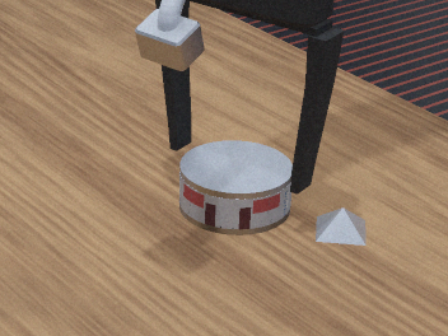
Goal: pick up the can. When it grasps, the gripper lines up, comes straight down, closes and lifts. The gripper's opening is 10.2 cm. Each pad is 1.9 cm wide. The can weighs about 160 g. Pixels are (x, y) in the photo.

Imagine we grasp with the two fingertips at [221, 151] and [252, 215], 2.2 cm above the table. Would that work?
Yes.
